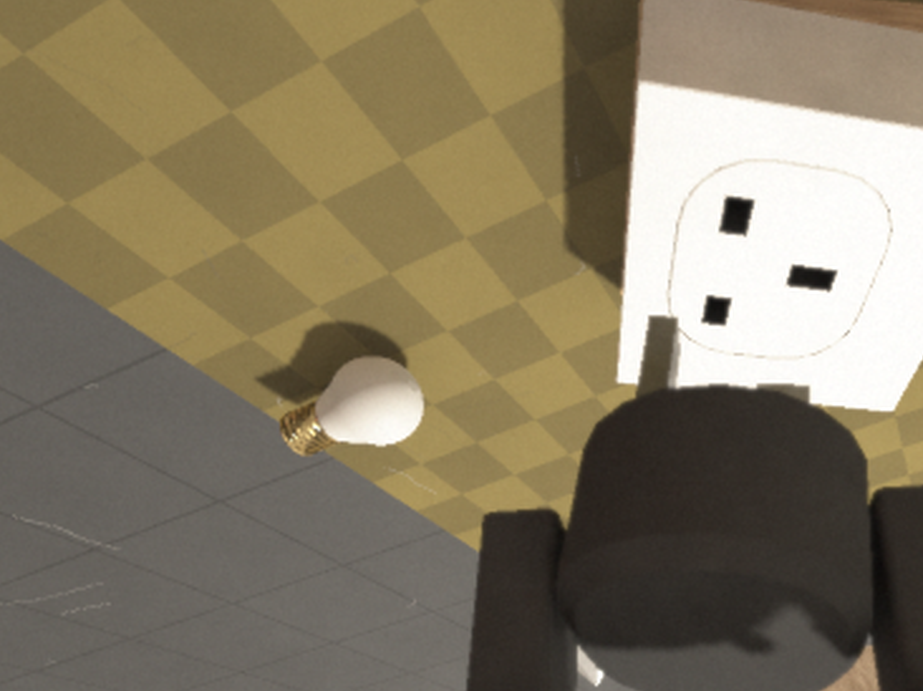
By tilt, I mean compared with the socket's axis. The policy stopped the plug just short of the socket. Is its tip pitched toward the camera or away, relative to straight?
Its tip is pitched away from the camera.
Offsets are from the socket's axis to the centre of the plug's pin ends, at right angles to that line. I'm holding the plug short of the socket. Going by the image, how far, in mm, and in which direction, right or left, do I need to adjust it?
7.6 mm, right
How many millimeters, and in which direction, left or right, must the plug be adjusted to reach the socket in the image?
7.6 mm, right
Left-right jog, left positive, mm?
-7.6 mm
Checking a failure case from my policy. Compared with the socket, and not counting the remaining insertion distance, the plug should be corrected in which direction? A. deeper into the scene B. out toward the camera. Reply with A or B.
A
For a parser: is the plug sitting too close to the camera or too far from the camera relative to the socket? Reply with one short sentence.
It is too close to the camera.
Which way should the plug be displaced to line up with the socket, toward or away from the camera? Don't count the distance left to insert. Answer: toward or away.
away
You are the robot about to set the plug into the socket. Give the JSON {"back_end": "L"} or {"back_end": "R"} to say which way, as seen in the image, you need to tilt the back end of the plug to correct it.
{"back_end": "R"}
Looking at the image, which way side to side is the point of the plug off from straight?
Right
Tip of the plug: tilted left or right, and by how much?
Right by 4°
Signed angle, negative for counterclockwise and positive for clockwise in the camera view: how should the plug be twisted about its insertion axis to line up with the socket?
11°
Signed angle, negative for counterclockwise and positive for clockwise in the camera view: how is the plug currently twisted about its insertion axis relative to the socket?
-11°
